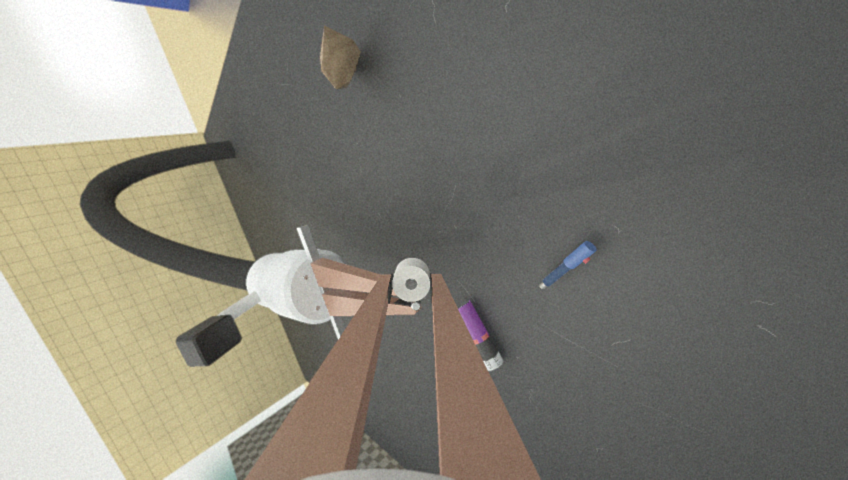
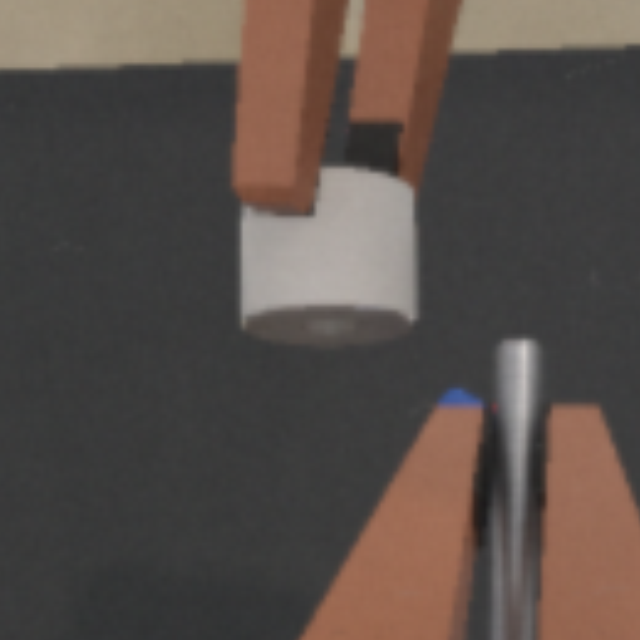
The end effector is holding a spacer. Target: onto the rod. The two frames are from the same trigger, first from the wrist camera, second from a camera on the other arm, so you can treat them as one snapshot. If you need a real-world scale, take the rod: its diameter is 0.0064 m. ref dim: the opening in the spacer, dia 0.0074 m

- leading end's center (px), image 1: [412, 274]
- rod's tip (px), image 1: [416, 306]
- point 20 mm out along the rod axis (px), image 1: [418, 320]
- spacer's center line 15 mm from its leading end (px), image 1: [411, 282]
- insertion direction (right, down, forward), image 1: [-0.11, -0.23, 0.97]
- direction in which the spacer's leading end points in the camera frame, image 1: [0.00, -0.21, 0.98]
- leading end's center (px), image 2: [329, 326]
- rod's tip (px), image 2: [519, 346]
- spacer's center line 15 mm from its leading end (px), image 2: [329, 219]
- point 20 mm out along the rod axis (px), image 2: [521, 205]
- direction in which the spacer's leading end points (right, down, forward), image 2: [0.05, 0.96, -0.26]
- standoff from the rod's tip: 4.0 mm
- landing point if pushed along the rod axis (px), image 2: [327, 355]
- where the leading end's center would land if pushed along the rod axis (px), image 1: [412, 272]
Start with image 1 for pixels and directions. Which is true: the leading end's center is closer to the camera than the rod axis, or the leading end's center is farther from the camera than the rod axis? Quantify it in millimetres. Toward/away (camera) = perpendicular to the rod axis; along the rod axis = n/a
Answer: closer, 25.7 mm
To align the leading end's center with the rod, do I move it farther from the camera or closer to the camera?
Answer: farther
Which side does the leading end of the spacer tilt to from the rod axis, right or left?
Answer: right
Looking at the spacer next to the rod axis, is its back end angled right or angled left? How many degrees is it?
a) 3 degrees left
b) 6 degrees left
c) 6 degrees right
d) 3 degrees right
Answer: b
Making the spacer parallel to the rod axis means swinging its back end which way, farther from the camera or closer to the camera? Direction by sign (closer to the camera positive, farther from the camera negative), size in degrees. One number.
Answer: -2
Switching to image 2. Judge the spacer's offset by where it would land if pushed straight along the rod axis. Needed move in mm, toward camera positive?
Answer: 6.8 mm
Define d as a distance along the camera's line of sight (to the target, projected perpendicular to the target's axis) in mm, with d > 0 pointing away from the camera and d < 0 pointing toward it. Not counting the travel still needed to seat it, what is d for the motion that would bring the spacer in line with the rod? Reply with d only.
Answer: -6.8
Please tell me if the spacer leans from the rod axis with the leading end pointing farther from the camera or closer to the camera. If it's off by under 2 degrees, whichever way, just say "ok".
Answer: farther
